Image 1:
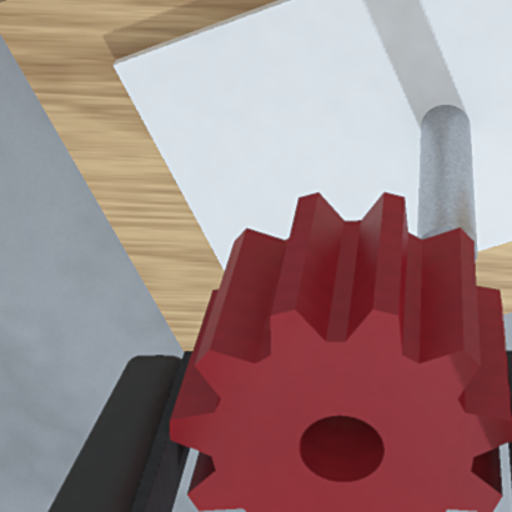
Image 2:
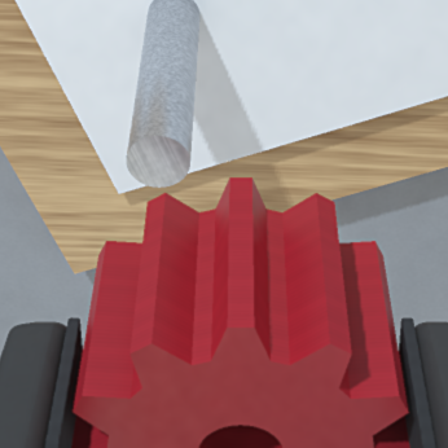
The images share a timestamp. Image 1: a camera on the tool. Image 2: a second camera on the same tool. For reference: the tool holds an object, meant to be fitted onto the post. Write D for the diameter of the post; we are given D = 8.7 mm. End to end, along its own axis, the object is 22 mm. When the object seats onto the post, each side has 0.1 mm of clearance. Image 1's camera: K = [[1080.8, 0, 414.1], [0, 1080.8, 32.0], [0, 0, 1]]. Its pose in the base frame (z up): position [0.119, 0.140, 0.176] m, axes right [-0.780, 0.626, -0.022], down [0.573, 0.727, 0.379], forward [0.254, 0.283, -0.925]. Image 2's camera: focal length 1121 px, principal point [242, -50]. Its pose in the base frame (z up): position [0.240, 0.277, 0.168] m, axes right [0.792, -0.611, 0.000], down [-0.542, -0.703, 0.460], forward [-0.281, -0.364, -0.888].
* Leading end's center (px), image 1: [357, 315]
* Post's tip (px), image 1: [446, 252]
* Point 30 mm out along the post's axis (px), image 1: [448, 399]
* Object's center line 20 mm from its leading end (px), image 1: [343, 432]
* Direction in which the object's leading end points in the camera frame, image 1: [0.02, -0.38, 0.92]
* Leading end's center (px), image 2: [240, 295]
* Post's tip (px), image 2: [158, 161]
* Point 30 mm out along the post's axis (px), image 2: [140, 330]
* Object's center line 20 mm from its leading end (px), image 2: [240, 434]
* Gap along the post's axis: 20 mm
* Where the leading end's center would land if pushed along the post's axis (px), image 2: [240, 187]
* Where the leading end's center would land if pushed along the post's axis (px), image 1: [367, 226]
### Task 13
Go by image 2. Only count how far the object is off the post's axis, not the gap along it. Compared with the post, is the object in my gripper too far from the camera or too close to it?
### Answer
It's too far from the camera.
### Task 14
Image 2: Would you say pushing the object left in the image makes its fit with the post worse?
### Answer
No
